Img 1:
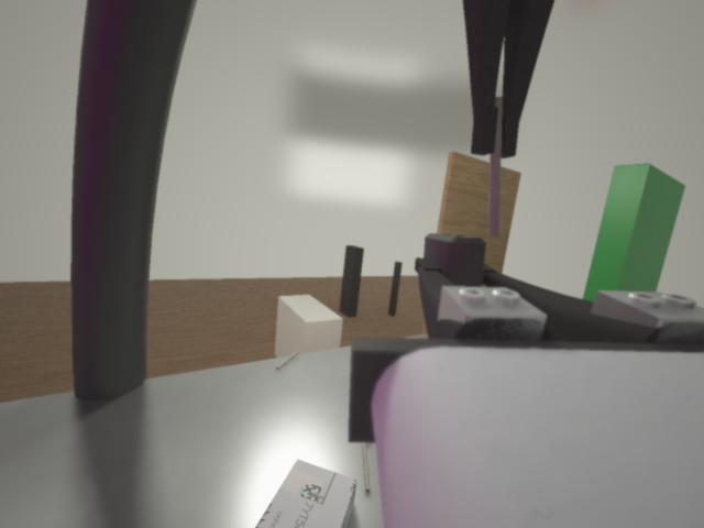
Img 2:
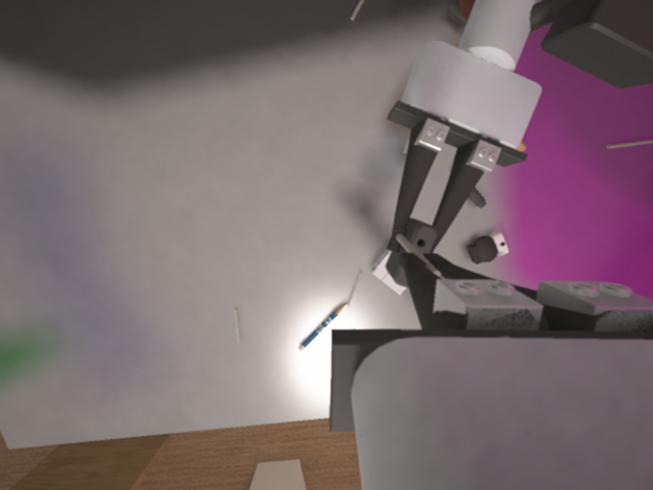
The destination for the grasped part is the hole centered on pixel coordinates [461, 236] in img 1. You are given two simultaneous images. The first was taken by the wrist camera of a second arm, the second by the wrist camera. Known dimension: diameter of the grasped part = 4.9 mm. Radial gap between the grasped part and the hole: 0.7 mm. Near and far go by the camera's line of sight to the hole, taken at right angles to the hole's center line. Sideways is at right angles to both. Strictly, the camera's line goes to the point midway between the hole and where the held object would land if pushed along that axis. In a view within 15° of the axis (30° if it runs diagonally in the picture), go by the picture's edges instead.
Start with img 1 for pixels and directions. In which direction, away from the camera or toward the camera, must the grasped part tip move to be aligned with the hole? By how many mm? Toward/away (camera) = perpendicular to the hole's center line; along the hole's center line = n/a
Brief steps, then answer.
Img 1: leading end at [494, 236], hole at [461, 236]
Img 2: leading end at [399, 237], hole at [421, 243]
Let g be the gap along the axis, d the offset away from img 1's camera, and s the offset to the right in img 1
s ≈ 14.4 mm
In img 1 it looks 0.6 mm out along the axis: 1.0 g + 0.03 d = 0.6
In img 2 it looks 4.6 mm across the axis (down is positive): 0.98 d - 0.22 s = 4.6
Solving: g = 0.4 mm, d = 7.9 mm
Answer: 7.9 mm toward

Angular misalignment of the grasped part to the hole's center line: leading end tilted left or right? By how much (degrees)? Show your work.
Leading end at [494, 236]
50 mm back along its center line: [495, 131]
If it were straight, that would be at [505, 128]
The difference has a component of 8.8 px left
At about 2.39 px/mm, that's 8.8 / 2.39 = 3.7 mm
Its tail end leans asin(3.7 / 50) = 4° that way, so its leading end points right
Answer: 4 degrees right

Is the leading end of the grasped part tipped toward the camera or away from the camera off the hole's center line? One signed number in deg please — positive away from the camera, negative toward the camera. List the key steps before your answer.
Leading end at [494, 236]
50 mm back along its center line: [495, 131]
If it were straight, that would be at [505, 128]
The difference has a component of 1.9 px away from the camera
At about 0.66 px/mm, that's 1.9 / 0.66 = 2.9 mm
Its tail end leans asin(2.9 / 50) = 3° that way, so its leading end points toward the camera
Answer: -3
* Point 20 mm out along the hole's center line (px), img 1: [465, 193]
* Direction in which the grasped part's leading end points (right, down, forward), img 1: [0.01, 1.00, 0.06]
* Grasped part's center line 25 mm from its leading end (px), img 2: [410, 248]
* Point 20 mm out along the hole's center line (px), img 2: [431, 250]
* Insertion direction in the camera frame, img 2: [0.00, -0.23, 0.97]
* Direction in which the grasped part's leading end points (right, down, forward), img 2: [-0.01, -0.32, 0.95]
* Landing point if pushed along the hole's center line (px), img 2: [399, 237]
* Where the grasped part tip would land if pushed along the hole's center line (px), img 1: [494, 237]
